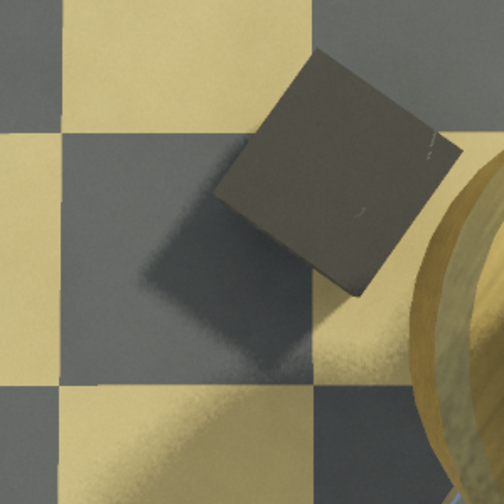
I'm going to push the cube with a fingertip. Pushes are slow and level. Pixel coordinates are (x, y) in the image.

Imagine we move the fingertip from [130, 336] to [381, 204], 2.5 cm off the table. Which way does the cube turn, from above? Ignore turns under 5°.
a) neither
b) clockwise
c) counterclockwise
c

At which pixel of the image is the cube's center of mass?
[335, 180]

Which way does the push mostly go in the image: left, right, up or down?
right
